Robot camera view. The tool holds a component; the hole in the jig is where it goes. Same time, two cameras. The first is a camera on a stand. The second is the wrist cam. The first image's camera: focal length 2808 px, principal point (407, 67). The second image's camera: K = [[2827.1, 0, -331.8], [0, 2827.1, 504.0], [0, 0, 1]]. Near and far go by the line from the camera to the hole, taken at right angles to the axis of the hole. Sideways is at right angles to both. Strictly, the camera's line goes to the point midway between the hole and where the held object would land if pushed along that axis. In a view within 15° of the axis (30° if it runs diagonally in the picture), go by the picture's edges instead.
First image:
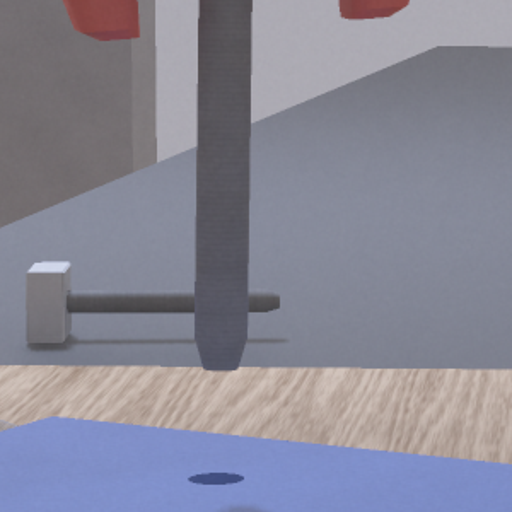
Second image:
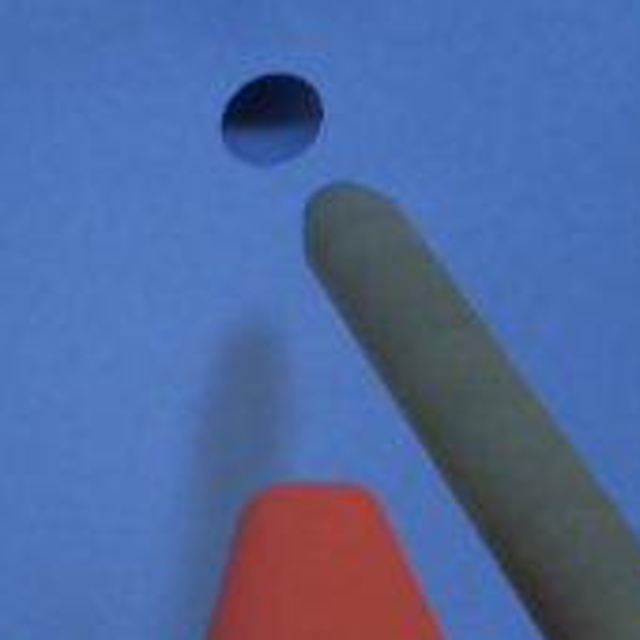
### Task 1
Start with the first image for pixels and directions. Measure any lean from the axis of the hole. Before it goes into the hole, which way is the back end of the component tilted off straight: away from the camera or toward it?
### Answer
The back end is tilted 2° away from the camera.
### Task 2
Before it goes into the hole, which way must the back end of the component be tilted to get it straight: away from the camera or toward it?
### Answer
The back end must be tilted 2° toward the camera.
